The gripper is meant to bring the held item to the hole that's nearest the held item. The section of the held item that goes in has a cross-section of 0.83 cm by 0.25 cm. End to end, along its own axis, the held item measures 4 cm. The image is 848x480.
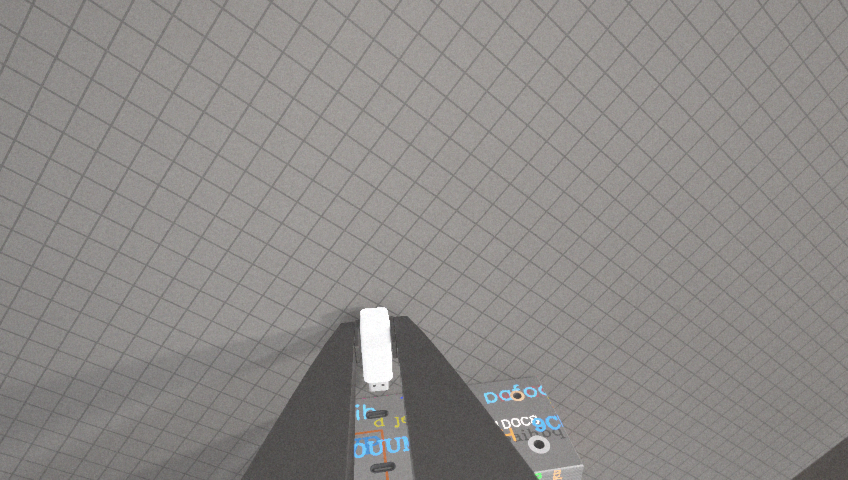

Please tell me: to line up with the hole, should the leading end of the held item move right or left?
Left
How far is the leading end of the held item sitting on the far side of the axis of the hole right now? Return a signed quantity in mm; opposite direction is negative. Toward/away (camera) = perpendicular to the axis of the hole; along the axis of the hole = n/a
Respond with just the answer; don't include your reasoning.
3.7
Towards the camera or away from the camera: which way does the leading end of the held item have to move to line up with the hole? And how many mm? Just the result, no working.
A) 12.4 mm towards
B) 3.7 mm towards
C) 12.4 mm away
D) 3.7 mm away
B
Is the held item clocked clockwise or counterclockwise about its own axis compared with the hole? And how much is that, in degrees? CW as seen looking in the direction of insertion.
2.5 degrees clockwise
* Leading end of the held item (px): (378, 389)
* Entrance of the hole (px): (377, 414)
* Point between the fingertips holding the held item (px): (374, 325)
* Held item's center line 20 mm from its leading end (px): (376, 352)
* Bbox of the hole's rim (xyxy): [366, 410, 387, 418]
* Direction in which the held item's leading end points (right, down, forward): [0.01, 0.89, 0.46]
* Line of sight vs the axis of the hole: 43.8 degrees
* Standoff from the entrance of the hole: 10.7 mm
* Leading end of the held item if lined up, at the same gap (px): (375, 395)
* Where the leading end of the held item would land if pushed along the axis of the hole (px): (380, 407)
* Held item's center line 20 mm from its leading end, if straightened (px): (376, 352)
